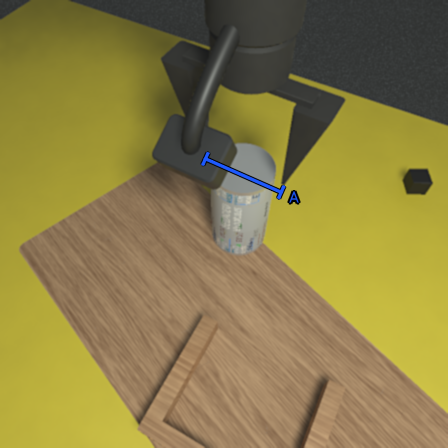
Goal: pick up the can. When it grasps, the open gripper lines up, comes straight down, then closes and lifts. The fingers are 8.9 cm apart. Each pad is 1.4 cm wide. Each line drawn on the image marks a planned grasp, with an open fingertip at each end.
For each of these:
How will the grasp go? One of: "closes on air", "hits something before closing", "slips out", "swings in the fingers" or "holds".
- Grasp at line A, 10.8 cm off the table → holds
